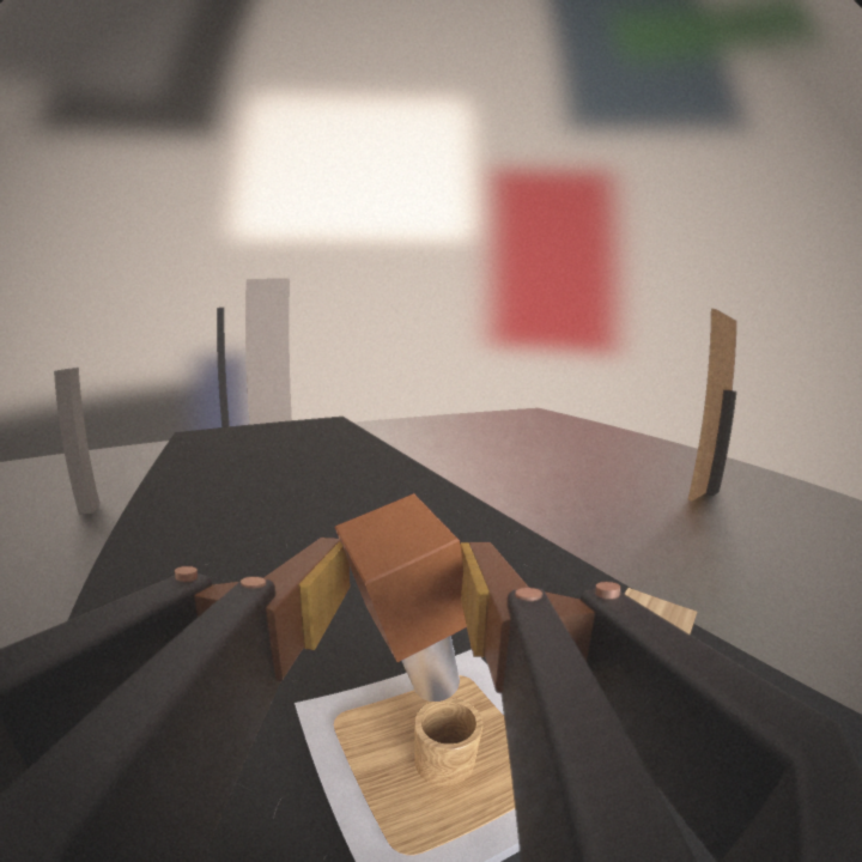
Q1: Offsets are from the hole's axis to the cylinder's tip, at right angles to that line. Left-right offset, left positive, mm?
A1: 6.3 mm
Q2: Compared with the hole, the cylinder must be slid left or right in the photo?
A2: Right
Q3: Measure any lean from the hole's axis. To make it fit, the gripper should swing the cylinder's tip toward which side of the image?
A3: Left
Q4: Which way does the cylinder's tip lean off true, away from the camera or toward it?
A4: Away
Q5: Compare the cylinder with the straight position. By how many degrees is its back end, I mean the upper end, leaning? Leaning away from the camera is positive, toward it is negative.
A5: -14.0°
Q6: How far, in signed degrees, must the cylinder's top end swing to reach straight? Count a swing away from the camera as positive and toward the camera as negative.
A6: +14.0°
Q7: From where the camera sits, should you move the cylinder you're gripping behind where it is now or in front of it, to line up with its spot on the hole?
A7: In front
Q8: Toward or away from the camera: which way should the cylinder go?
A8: Toward the camera
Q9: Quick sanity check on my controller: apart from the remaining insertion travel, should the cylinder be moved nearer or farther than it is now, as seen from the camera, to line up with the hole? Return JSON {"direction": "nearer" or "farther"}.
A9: {"direction": "nearer"}
